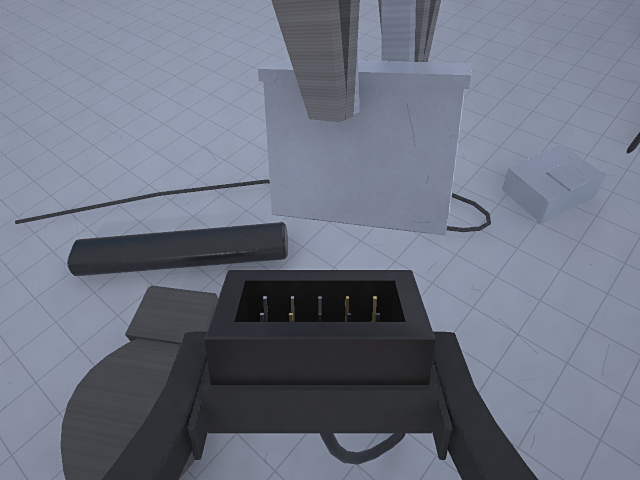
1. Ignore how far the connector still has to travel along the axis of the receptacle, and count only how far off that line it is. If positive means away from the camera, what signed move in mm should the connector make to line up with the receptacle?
-3.9 mm
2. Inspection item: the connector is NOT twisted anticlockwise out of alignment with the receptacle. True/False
True
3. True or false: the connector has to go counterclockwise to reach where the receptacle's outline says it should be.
True.
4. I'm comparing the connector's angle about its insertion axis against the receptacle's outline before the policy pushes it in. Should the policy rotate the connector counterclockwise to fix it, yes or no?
Yes.
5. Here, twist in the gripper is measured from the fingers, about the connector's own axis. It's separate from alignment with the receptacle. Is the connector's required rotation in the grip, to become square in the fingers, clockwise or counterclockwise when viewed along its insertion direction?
Clockwise
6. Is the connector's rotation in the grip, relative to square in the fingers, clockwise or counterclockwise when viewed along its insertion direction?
Counterclockwise
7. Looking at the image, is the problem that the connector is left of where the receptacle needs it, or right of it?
It's right of it.
